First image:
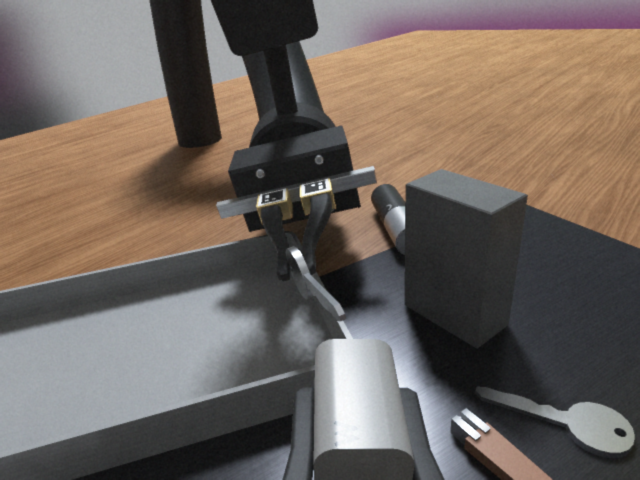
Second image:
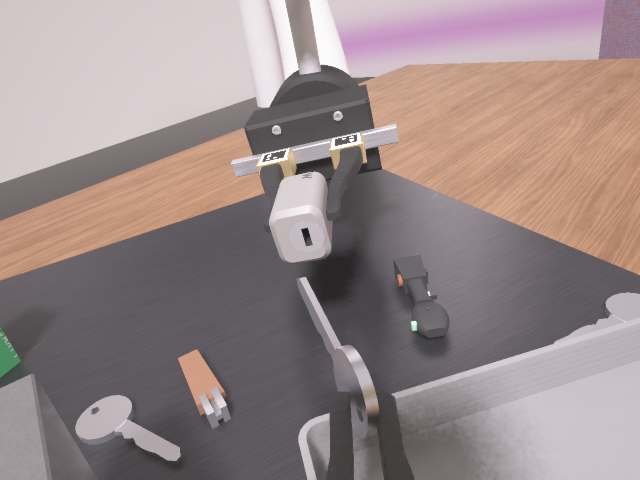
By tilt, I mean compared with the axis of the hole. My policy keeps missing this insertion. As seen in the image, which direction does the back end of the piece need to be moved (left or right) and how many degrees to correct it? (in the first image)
Right, 21 degrees
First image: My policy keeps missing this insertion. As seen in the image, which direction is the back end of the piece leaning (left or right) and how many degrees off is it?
Left, 21 degrees
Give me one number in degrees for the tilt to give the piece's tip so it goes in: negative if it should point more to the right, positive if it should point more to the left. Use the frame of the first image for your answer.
+21°
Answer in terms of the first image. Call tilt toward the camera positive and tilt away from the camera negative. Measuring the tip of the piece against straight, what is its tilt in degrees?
+10°
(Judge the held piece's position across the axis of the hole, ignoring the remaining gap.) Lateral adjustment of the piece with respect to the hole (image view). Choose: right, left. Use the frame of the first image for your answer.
Left
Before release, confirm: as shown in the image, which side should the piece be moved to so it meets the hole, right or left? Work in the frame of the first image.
Left
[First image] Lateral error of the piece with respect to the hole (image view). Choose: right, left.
Right
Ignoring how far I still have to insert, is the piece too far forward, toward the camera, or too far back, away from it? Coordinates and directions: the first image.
It's too far back.
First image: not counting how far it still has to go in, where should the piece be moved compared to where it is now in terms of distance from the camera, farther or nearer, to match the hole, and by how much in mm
nearer, 2.2 mm
